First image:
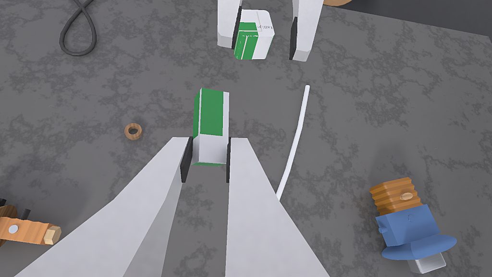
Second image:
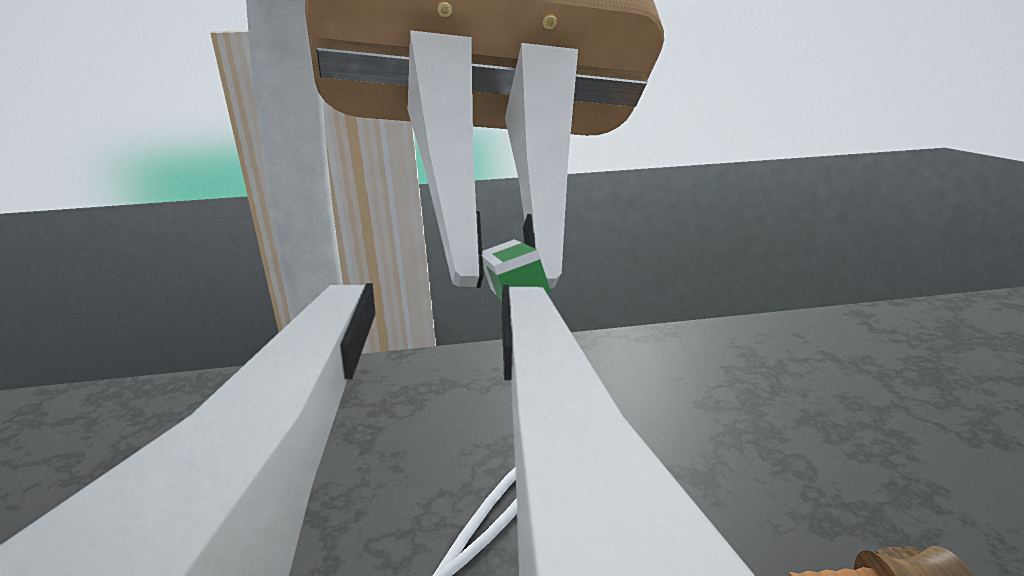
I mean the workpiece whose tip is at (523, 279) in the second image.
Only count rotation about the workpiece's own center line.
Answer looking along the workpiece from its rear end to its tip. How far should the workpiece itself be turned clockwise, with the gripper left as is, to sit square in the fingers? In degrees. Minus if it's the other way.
-22

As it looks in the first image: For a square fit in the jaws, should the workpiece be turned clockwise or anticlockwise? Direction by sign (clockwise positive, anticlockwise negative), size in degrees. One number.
-22

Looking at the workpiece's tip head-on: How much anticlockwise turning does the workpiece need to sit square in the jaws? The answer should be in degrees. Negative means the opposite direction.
-22
